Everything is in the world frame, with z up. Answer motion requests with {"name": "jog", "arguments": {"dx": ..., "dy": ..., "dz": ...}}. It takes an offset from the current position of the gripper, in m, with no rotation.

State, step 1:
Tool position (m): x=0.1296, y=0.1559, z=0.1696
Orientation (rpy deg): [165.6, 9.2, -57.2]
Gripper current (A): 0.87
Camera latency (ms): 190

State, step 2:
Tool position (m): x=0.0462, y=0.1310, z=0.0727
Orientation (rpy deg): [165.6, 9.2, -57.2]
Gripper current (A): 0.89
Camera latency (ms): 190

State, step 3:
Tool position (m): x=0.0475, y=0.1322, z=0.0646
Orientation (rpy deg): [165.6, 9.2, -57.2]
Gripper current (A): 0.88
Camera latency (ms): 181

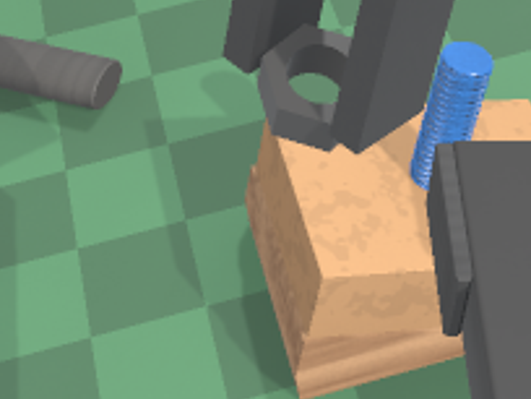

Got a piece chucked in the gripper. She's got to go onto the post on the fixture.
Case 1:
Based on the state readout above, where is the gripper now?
x=0.0475, y=0.1322, z=0.0646
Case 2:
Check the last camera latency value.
181 ms
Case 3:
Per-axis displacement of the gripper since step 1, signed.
x=-0.0821, y=-0.0237, z=-0.1050
